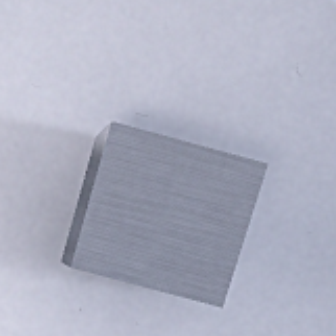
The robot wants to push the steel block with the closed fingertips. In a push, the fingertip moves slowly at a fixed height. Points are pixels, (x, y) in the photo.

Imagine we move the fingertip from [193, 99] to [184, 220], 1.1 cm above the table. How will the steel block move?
It slides, and turns clockwise by about 20° (seen from above).
